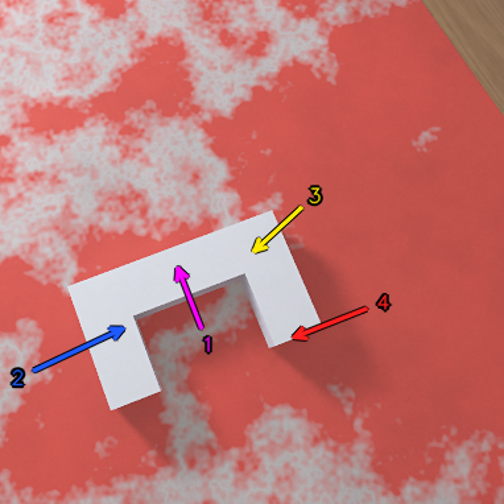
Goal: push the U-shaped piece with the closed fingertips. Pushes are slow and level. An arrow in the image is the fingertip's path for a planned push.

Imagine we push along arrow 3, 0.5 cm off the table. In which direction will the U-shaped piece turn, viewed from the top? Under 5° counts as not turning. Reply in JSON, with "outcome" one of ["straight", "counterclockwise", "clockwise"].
{"outcome": "straight"}
